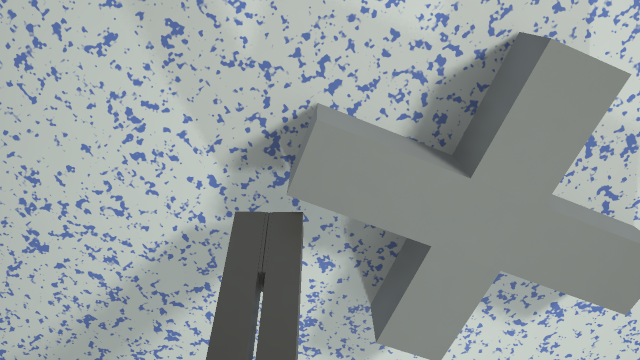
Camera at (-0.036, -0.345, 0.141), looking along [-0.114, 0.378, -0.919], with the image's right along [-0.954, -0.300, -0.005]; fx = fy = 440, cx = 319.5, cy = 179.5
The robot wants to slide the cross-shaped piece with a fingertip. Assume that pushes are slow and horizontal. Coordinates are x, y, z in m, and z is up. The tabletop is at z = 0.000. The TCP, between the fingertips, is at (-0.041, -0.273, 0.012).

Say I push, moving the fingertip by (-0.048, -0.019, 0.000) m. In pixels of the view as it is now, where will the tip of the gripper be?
(425, 213)

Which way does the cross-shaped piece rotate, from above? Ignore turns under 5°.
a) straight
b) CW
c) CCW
b

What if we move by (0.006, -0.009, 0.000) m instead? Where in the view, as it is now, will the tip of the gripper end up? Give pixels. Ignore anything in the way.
(259, 195)

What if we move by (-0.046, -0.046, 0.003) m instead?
(458, 138)
